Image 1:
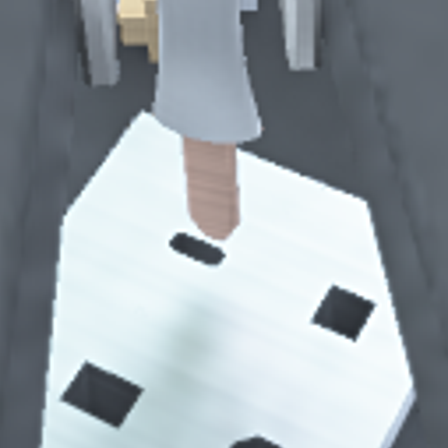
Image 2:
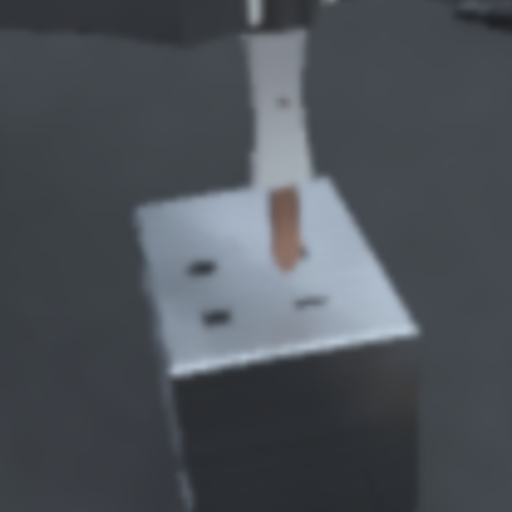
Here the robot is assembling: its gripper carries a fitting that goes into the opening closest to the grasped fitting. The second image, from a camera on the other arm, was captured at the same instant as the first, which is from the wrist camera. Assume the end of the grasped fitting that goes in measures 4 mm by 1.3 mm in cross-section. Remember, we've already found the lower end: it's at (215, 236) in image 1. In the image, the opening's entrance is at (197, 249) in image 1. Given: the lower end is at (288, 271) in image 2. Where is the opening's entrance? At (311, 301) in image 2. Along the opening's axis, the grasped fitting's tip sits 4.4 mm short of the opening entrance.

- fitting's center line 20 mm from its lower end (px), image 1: (201, 49)
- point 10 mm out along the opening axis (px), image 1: (189, 163)
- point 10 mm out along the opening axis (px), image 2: (307, 233)
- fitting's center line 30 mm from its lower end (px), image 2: (274, 47)
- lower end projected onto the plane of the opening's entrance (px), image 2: (290, 300)
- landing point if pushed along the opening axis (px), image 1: (218, 273)
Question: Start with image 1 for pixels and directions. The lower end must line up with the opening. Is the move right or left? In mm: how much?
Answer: left, 1.5 mm
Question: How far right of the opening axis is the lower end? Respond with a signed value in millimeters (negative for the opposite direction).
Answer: 1.5
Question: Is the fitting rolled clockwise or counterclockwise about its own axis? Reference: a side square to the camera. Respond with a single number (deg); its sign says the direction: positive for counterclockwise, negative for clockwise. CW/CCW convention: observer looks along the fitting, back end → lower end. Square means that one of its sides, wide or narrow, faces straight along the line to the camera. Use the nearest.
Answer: -20
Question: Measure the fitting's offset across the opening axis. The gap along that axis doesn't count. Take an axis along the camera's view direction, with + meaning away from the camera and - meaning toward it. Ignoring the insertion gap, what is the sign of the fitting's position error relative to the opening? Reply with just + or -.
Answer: -
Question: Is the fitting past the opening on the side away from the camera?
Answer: No
